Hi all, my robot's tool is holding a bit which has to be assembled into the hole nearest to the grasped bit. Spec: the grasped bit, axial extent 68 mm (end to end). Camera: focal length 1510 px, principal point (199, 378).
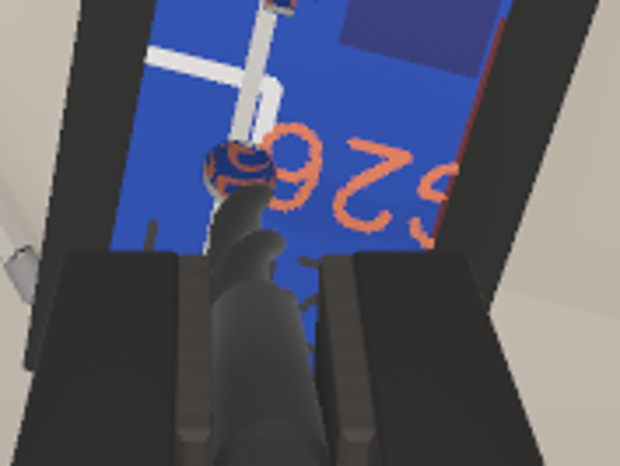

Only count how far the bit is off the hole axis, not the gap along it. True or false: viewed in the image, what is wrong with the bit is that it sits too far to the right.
True
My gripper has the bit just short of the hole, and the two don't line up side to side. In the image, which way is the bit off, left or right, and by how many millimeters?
Right, 1.3 mm
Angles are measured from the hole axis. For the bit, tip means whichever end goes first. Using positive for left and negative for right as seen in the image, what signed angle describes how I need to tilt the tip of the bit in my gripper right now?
-5.6°
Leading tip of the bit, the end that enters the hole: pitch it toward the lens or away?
Toward the lens
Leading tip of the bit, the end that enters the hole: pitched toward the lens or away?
Away
